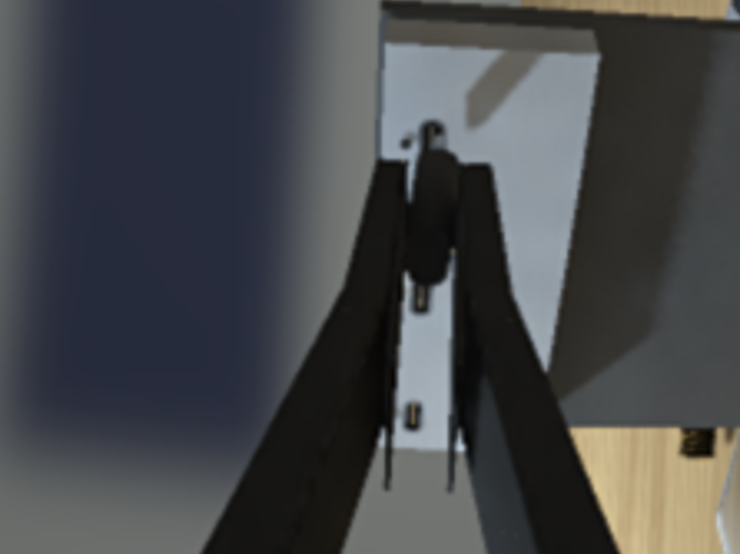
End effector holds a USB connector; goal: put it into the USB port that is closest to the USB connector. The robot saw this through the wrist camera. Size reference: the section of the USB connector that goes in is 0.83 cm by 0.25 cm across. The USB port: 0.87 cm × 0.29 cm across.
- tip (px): [439, 155]
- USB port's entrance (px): [431, 145]
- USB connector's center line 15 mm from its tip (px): [433, 208]
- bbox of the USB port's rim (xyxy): [421, 123, 441, 166]
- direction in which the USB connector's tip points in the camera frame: [0.07, -0.45, 0.89]
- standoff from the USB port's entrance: 2.0 mm
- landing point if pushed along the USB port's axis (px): [440, 149]
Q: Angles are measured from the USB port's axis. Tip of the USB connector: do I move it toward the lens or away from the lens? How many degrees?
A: Toward the lens, 2°
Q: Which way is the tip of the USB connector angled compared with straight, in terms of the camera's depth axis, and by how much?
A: Away from the camera, 2°
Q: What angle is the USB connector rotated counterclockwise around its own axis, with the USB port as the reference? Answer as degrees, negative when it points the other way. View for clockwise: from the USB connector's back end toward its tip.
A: 1
